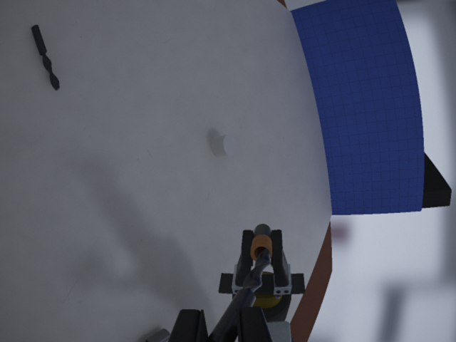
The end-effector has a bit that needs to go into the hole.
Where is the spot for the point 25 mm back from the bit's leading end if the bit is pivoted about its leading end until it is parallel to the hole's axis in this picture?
(266, 272)
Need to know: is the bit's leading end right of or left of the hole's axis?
right
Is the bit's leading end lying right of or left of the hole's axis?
right
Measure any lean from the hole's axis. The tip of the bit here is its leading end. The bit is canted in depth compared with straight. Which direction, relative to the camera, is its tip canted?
Toward the camera
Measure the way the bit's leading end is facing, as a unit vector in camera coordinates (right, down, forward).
[0.36, -0.07, 0.93]
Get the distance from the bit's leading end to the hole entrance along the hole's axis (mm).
17.3
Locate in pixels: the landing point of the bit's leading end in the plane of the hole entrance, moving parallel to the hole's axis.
(266, 245)
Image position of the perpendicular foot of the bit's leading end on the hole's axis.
(260, 263)
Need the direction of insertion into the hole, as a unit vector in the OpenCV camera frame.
[0.16, 0.02, 0.99]
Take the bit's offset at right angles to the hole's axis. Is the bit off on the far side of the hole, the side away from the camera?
No
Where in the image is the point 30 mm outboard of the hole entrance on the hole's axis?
(260, 271)
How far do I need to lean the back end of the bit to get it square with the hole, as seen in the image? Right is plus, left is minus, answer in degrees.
12°
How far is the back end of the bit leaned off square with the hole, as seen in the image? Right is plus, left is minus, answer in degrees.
-12°
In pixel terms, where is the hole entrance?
(261, 253)
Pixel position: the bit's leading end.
(266, 254)
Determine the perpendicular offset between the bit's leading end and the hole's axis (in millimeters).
6.8
